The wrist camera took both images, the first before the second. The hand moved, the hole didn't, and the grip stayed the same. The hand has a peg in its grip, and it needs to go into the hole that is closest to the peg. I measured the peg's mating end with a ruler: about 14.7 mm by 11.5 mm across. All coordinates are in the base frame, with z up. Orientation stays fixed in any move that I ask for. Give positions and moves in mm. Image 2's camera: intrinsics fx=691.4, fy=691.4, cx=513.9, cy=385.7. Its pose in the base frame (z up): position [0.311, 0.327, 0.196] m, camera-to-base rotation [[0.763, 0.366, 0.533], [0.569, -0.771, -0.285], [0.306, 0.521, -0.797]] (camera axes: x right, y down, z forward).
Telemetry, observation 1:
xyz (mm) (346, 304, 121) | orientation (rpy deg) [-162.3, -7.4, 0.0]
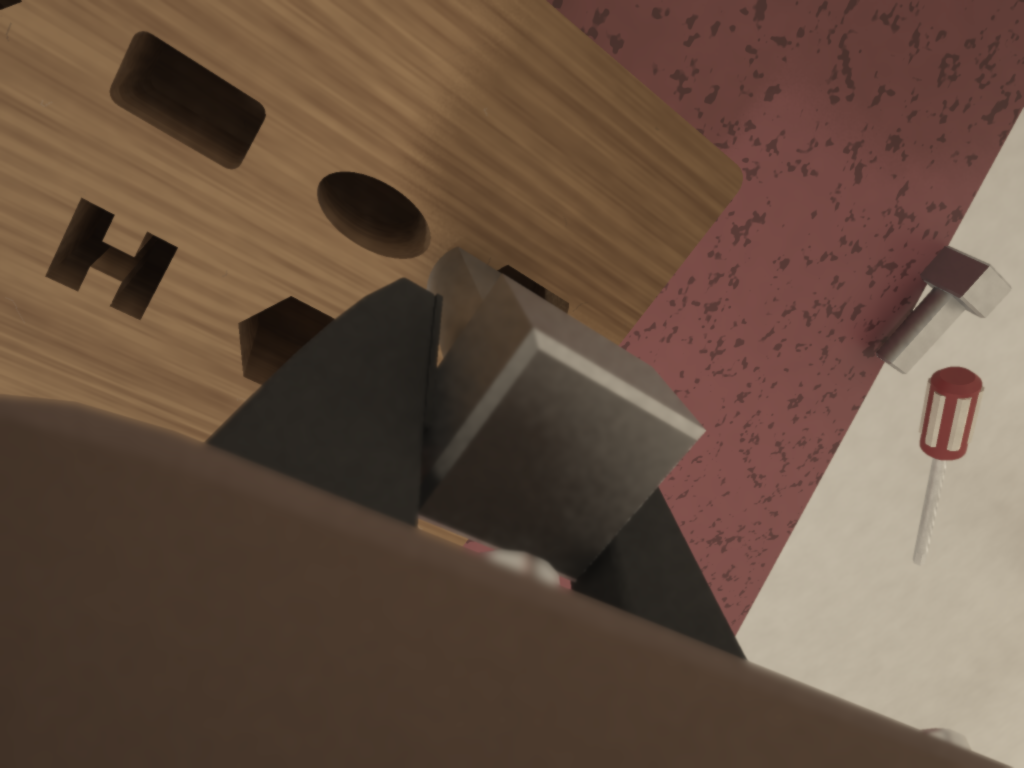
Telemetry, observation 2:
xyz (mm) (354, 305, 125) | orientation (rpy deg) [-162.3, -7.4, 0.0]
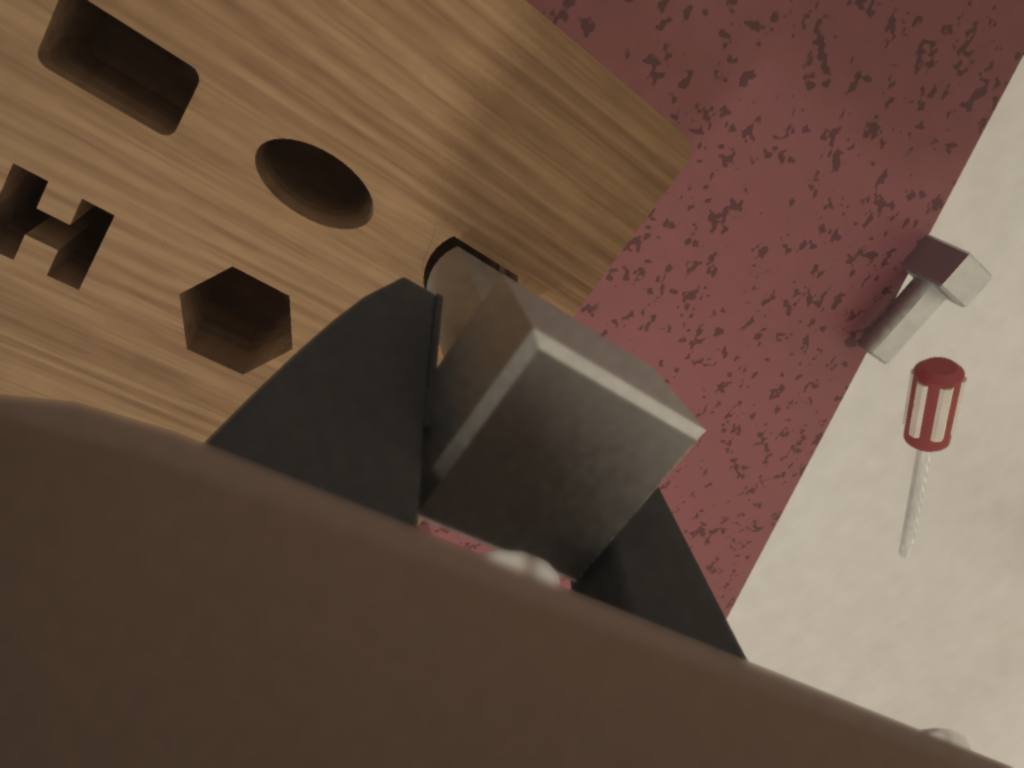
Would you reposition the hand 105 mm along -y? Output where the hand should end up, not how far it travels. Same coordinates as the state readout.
(354, 200, 125)

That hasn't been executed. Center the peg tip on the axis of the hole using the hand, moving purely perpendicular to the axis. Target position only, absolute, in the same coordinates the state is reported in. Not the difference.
(354, 305, 125)

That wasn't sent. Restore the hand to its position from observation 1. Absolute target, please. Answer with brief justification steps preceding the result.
Now at (354, 305, 125)
Move by (-8, -1, -4)
x: 354 - 8 = 346
y: 305 - 1 = 304
z: 125 - 4 = 121
Answer: (346, 304, 121)

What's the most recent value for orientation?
[-162.3, -7.4, 0.0]
